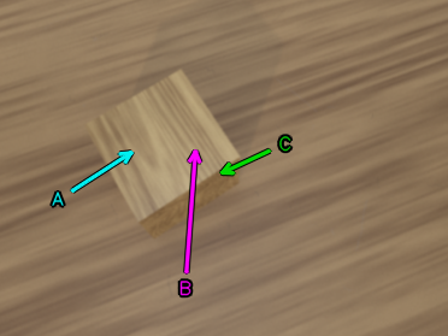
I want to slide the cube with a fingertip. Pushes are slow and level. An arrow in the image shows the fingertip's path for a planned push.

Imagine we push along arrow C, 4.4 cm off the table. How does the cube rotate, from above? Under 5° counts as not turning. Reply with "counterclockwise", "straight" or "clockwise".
clockwise
